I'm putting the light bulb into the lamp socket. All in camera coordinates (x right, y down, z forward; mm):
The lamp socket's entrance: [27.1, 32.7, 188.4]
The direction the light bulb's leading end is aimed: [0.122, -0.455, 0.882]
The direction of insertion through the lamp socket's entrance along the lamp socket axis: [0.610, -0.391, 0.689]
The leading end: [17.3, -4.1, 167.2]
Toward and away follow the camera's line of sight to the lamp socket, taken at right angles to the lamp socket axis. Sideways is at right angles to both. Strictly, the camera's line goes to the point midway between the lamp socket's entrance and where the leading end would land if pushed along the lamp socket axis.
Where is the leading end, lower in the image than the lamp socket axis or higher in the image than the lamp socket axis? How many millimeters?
higher, 31 mm
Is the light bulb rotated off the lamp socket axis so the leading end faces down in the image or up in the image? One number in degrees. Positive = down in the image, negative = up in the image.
-23
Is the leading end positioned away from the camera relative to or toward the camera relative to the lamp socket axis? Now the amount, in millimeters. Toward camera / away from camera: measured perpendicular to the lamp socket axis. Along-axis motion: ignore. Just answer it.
toward, 30 mm
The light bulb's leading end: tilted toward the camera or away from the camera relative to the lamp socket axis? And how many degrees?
away, 21°
